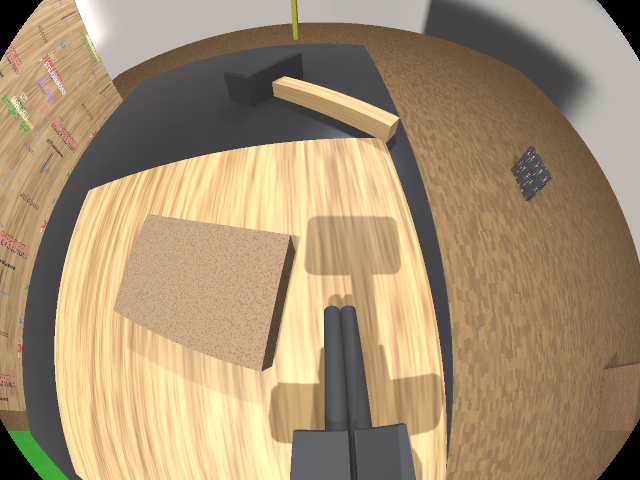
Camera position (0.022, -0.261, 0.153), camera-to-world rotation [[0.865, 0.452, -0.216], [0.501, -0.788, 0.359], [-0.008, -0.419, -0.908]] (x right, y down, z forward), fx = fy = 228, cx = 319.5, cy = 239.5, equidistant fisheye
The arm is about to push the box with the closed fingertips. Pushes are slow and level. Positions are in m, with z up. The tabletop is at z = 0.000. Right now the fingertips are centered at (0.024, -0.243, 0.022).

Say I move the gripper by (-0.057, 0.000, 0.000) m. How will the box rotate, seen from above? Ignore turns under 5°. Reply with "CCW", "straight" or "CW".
CCW
